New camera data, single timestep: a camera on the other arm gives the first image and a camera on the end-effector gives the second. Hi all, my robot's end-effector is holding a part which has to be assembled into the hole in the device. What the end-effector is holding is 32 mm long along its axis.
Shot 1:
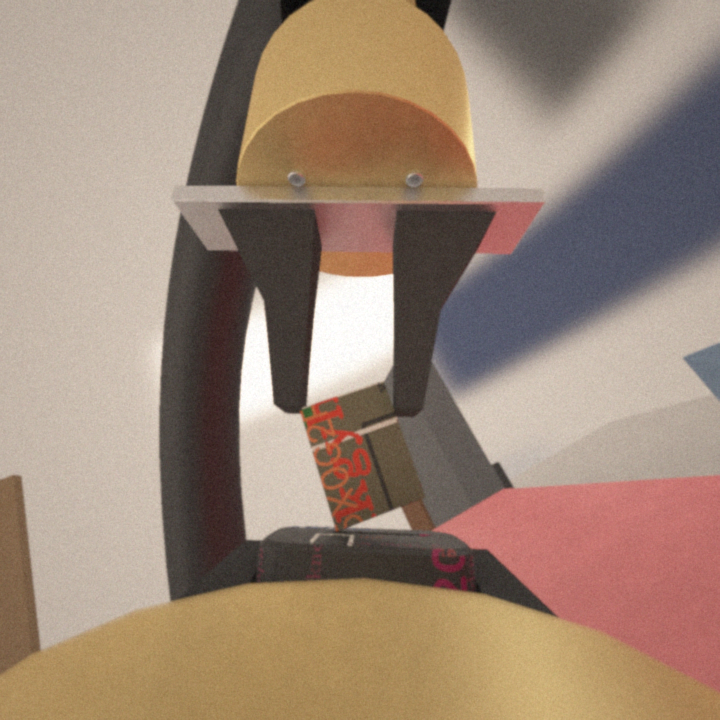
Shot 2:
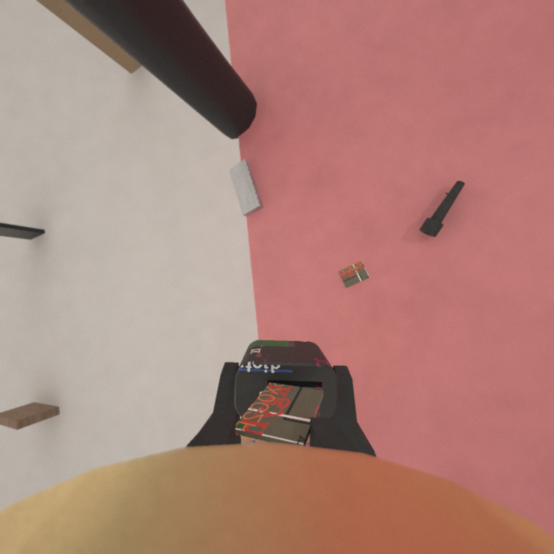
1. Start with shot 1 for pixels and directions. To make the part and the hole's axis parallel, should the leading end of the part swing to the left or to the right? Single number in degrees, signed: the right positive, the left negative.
-20
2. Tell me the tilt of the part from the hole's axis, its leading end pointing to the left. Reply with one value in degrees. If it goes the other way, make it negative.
-20
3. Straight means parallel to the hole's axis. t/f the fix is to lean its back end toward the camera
false
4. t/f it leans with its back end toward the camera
true
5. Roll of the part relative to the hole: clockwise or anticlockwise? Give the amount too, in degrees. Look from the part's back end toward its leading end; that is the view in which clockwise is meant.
Anticlockwise, 3 degrees
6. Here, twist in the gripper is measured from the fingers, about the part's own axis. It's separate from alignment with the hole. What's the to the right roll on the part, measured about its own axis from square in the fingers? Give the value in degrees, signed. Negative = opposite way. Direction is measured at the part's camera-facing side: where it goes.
+5
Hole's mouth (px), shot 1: (381, 533)
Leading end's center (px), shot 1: (381, 513)
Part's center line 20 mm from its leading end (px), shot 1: (356, 437)
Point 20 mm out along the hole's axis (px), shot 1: (382, 450)
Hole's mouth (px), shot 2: (295, 384)
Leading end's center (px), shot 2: (295, 388)
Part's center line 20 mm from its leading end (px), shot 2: (279, 416)
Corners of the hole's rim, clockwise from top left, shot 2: (267, 380), (322, 382), (322, 387), (267, 386)
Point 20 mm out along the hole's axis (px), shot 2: (298, 405)
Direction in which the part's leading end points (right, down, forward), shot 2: [0.36, -0.09, 0.93]
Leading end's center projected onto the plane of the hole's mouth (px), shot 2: (295, 384)
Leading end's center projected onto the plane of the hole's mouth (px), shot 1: (381, 533)
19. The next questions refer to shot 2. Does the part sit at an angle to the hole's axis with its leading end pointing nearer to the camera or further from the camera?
Nearer
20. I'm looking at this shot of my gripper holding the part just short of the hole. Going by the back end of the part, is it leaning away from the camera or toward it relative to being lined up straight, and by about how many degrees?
Away from the camera, 3°
